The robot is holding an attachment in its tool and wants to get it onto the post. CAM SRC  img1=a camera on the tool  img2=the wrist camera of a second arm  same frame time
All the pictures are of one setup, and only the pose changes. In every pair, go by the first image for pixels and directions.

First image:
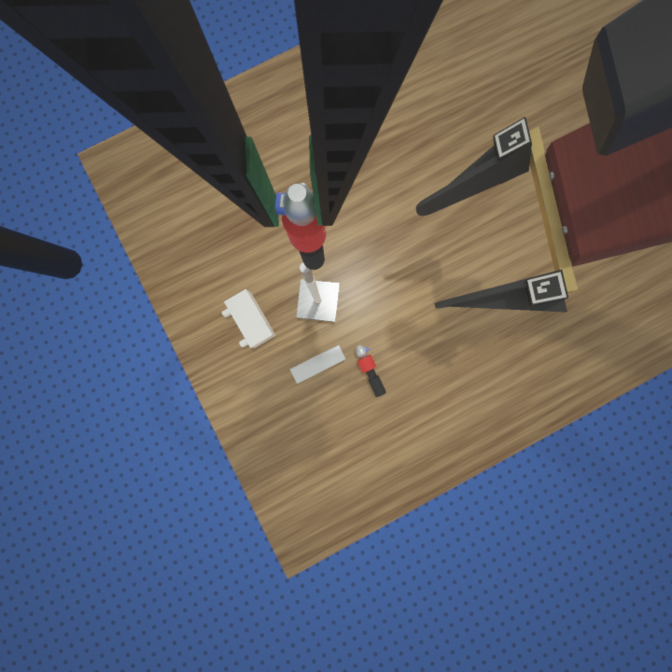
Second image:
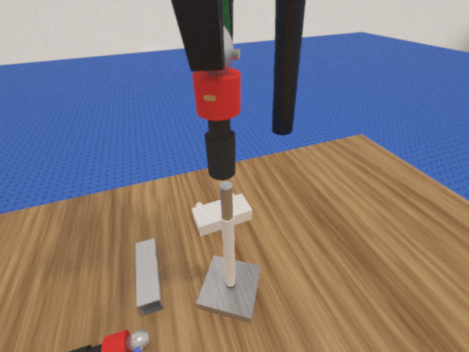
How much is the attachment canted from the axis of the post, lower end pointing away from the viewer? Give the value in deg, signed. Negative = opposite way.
0
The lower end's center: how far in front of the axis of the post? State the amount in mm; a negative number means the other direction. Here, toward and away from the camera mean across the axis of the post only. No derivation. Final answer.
3
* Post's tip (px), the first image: [305, 267]
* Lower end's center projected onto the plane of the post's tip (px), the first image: [315, 267]
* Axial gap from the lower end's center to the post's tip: 16 mm

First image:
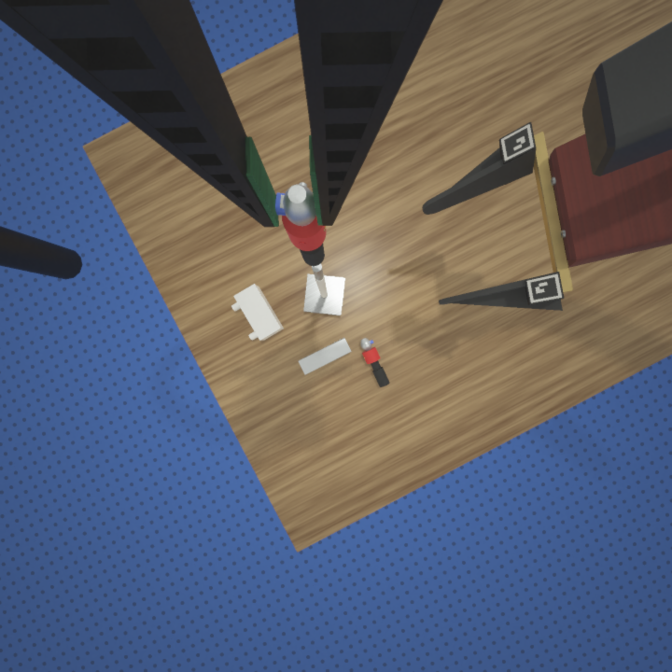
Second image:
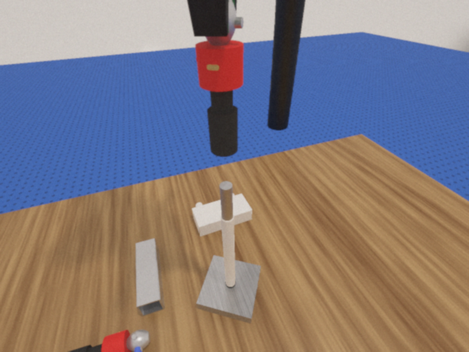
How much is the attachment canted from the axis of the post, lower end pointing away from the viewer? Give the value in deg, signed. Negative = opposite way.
0
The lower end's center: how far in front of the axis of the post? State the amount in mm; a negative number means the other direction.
0
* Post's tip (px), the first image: [316, 266]
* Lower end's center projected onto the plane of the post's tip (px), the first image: [316, 266]
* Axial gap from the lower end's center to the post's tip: 25 mm
